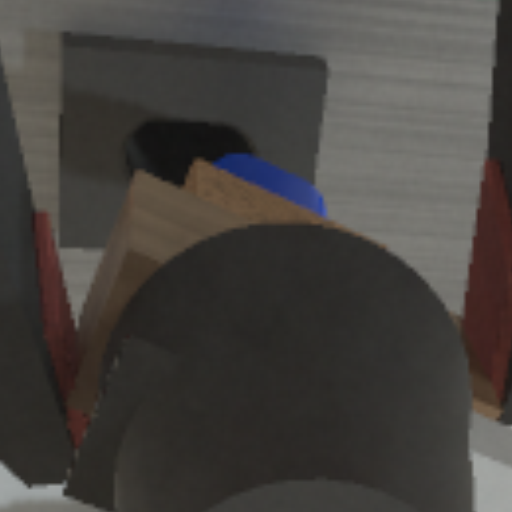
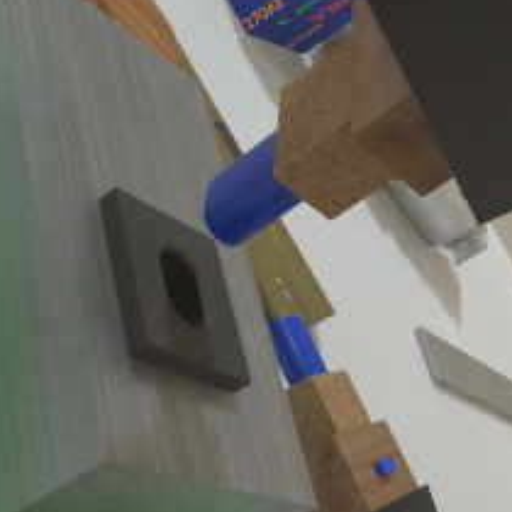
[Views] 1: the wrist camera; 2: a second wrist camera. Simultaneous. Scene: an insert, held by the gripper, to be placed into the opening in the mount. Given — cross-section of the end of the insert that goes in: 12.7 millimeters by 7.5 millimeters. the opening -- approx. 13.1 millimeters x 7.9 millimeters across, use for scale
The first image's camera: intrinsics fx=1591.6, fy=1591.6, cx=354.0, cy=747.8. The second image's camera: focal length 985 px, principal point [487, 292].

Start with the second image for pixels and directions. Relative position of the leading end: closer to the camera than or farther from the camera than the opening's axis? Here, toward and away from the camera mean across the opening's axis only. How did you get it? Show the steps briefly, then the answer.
The second image: leading end at [224, 212], opening at [185, 286]
The first image: leading end at [264, 201], opening at [189, 161]
Let g be the gap along the axis, d the offset away from the second image's camera, and s the offset downward in the second image
s ≈ -5.8 mm
In the second image it looks 10.3 mm out along the axis: 0.88 g + 0.47 d + 0.01 s = 10.3
In the first image it looks 4.4 mm out along the axis: 0.42 g + 0.79 d + 0.44 s = 4.4
Solving: g = 9.9 mm, d = 3.6 mm
=> farther
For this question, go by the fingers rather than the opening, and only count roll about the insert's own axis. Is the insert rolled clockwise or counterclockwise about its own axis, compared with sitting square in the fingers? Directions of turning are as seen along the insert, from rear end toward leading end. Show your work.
Across its leading end, its midline runs from [205, 198] to [243, 226]
Square in the fingers, that would run from [206, 209] to [241, 216]
So it's rolled about 30° clockwise
=> clockwise
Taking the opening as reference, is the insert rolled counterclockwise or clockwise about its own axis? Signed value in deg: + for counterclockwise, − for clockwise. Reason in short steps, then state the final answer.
Across its leading end, its midline runs from [205, 198] to [243, 226]
Matched to the opening, that would run from [205, 204] to [243, 220]
So it's rolled about 19° clockwise
=> -19
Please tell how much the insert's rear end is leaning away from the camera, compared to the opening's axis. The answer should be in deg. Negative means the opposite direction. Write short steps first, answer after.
If it were straight, the insert would be seen about 66° from end-on
It's seen about 57° from end-on
Its rear end leans 66 - 57 = 9° closer to the camera, so its leading end points farther from the camera
=> -9
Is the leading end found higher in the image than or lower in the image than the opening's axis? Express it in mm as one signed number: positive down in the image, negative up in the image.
-5.8
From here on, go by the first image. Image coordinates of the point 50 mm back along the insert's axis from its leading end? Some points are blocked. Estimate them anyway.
[286, 411]
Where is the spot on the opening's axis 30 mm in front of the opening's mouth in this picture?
[208, 310]
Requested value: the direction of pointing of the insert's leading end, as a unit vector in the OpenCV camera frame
[-0.08, -0.59, 0.81]
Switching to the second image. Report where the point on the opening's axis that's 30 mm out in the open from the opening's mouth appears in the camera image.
[354, 179]
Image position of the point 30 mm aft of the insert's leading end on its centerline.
[381, 98]
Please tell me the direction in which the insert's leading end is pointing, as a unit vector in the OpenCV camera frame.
[-0.79, 0.47, 0.40]
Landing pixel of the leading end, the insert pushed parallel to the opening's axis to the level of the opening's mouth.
[172, 246]
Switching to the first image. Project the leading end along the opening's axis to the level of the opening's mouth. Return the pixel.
[255, 157]
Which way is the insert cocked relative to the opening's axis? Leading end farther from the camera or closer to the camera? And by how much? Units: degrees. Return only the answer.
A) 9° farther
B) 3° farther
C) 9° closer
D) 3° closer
A
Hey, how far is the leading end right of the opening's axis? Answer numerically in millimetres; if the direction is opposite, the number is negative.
6.8
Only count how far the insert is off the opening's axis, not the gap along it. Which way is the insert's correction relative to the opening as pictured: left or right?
Left
